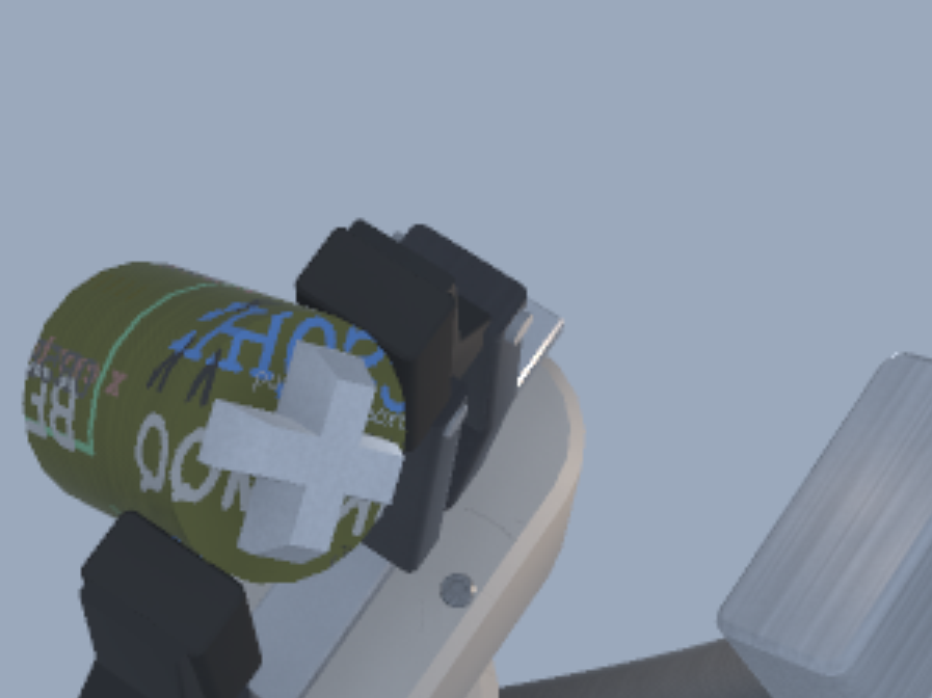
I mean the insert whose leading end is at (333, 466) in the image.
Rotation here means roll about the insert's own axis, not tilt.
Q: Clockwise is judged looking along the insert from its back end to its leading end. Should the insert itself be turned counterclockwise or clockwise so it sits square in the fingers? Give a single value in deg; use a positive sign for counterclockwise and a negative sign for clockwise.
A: 26
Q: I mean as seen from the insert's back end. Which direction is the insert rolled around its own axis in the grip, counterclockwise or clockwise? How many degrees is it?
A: clockwise, 26°
